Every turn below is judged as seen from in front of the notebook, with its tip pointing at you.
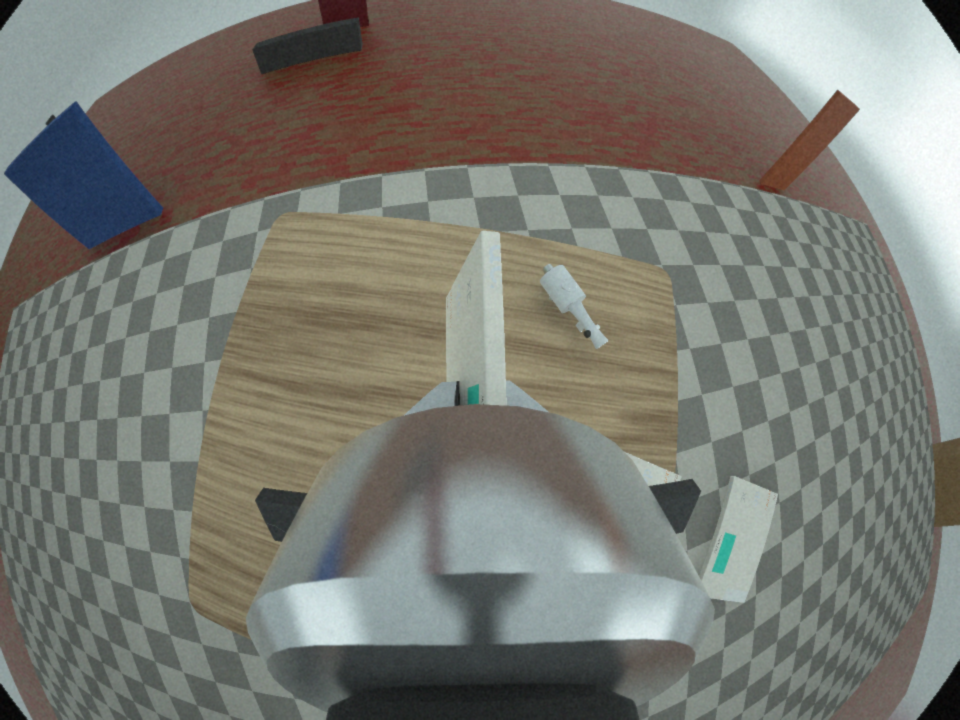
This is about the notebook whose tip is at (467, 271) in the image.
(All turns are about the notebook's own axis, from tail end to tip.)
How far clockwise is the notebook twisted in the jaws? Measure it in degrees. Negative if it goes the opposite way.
-14.0

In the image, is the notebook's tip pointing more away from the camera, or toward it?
away
